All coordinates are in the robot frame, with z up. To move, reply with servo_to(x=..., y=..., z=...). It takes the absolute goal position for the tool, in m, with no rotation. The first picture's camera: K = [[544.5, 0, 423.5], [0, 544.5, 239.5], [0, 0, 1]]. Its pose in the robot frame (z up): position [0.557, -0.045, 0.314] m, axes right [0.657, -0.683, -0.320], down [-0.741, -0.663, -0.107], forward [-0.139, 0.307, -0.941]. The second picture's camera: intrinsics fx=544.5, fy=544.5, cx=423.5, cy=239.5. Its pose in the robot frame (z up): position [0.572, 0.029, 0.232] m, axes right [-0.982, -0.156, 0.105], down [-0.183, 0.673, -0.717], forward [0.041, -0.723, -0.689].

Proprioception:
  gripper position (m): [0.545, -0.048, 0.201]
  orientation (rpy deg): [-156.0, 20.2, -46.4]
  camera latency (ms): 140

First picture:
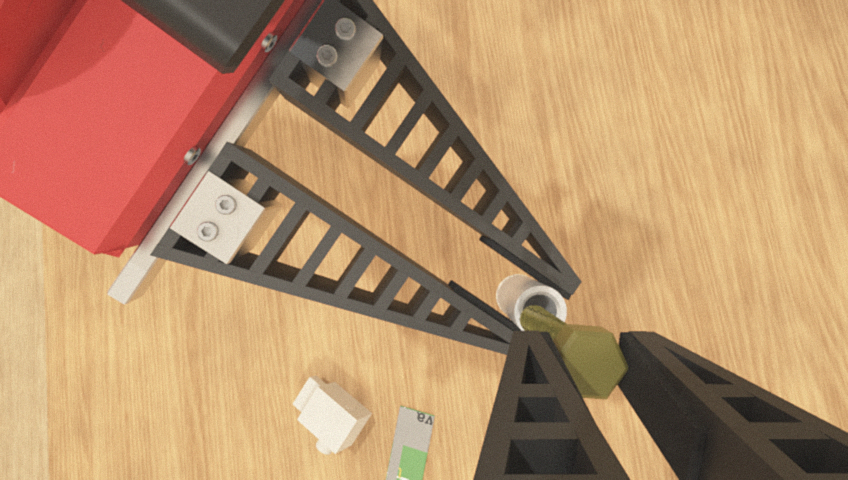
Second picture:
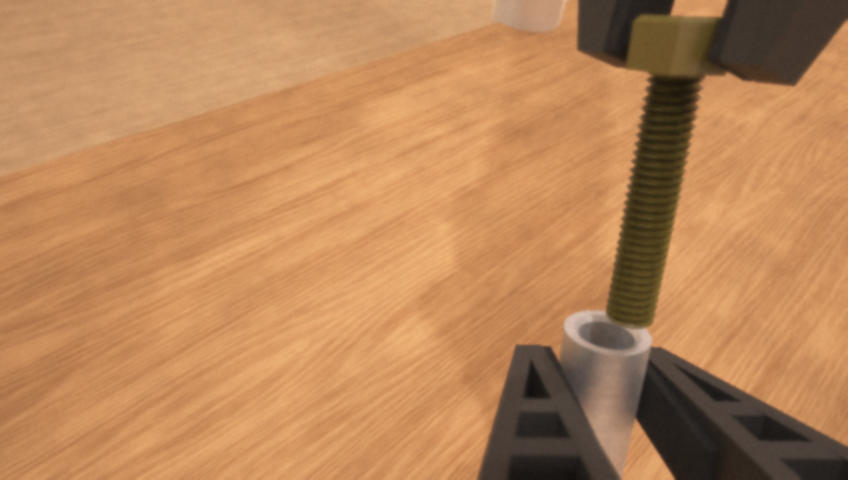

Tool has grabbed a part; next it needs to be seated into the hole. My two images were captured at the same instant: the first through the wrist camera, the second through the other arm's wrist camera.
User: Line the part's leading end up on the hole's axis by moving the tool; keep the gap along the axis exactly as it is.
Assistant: servo_to(x=0.548, y=-0.049, z=0.200)
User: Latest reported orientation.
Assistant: [-156.0, 20.2, -46.4]
